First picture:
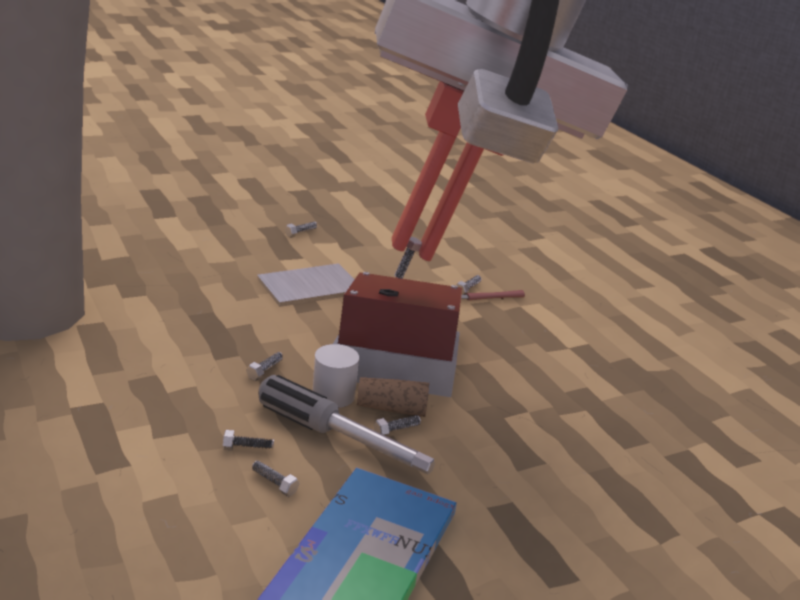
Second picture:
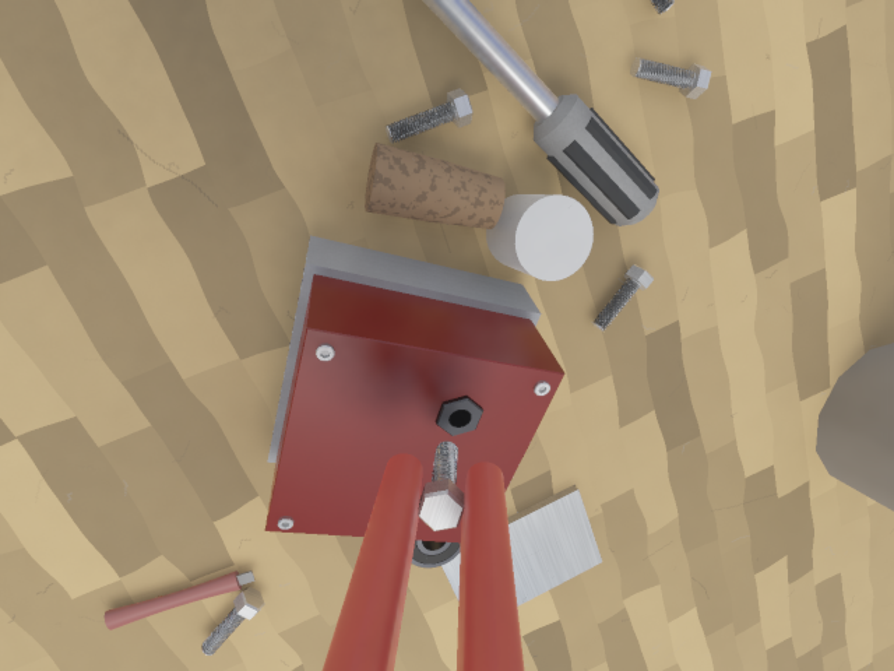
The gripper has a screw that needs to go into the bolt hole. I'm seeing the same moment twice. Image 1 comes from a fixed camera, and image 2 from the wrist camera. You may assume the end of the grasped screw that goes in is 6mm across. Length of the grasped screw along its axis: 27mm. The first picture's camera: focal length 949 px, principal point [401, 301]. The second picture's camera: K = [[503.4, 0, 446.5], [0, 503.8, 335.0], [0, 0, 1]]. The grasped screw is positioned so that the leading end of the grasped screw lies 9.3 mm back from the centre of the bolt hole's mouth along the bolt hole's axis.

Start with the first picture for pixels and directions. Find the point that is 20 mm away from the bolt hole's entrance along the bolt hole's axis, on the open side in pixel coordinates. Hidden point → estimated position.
[393, 260]

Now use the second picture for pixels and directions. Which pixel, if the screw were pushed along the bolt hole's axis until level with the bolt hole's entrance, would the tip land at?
[441, 427]

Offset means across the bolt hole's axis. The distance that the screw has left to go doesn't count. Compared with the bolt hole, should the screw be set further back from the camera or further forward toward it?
Further forward

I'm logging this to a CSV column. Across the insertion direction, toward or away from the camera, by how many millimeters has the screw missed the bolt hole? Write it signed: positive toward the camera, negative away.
-1

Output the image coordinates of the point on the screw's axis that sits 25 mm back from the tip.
[441, 507]

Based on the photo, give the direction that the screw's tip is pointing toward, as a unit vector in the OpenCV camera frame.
[0.05, -0.27, 0.96]

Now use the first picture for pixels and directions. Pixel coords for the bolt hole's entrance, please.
[389, 291]

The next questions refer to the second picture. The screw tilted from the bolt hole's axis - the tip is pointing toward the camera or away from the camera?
Away

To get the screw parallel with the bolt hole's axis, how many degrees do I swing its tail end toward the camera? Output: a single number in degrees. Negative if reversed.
-17.8

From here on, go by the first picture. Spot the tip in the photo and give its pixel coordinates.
[398, 276]

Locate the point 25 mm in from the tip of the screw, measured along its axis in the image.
[414, 242]

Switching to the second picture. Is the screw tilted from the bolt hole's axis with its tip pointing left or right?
Right

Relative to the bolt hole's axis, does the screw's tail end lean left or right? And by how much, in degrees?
Left, 8.8°

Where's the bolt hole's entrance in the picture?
[460, 418]

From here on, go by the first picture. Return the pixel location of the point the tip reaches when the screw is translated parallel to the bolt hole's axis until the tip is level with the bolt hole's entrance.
[396, 291]

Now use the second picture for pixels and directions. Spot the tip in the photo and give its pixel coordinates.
[446, 450]

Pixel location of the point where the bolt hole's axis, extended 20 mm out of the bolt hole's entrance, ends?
[475, 471]
